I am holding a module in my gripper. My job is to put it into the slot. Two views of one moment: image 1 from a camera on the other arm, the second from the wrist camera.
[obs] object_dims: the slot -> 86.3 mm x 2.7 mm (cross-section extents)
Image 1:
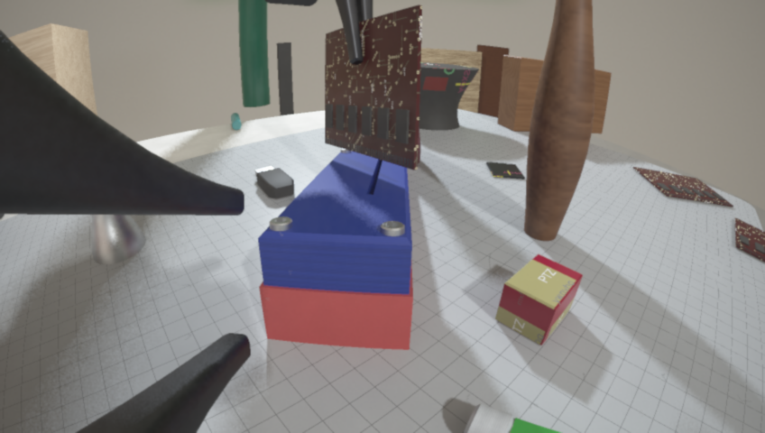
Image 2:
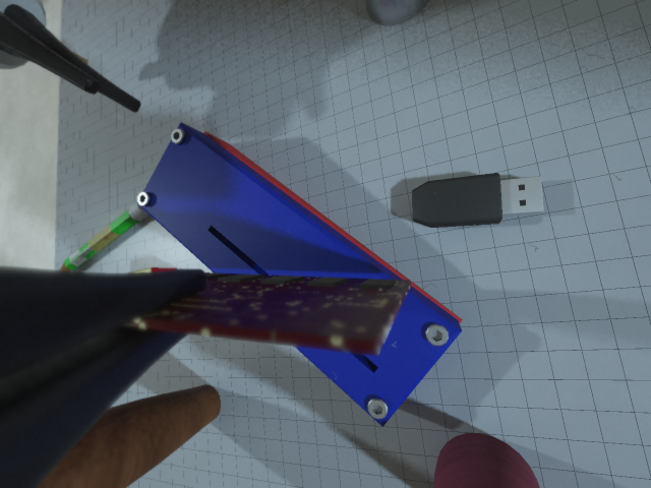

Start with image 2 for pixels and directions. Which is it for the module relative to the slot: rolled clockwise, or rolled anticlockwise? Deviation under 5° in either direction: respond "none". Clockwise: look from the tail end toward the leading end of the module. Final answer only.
anticlockwise
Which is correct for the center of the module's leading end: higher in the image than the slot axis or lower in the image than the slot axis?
higher
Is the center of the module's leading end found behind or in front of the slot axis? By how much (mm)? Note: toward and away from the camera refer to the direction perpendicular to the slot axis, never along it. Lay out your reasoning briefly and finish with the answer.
Image 2: leading end at [285, 277], slot at [284, 291]
Image 1: leading end at [361, 153], slot at [377, 170]
Let g be the gap along the axis, d the offset away from image 2's camera, and s the offset downward in image 2
s ≈ -4.9 mm
In image 2 it looks -1.8 mm out along the axis: 0.47 g + 0.88 d + 0.04 s = -1.8
In image 1 it looks 7.9 mm out along the axis: 0.98 g - 0.14 d + 0.16 s = 7.9
Solving: g = 8.0 mm, d = -6.1 mm
Answer: 6.1 mm in front
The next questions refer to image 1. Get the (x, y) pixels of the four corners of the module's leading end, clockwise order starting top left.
[326, 143], [328, 143], [413, 169], [410, 169]
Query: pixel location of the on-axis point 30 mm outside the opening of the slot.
[378, 109]
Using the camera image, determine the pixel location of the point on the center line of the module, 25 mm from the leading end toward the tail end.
[362, 102]
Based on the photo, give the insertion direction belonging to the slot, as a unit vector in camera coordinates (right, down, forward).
[-0.02, 0.94, 0.34]
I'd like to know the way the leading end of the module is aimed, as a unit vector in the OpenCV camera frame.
[-0.02, 0.94, 0.33]
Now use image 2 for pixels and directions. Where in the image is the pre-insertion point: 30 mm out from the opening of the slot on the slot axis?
[237, 306]
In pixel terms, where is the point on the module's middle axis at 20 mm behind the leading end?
[255, 284]
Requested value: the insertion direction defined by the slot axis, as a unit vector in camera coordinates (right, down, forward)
[0.32, 0.02, 0.95]
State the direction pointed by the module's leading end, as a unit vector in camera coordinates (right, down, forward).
[0.31, 0.02, 0.95]
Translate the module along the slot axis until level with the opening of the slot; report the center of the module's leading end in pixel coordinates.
[295, 275]
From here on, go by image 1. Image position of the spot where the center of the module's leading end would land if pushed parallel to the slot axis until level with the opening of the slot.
[361, 169]
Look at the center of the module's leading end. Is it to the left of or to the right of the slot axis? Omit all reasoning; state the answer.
left
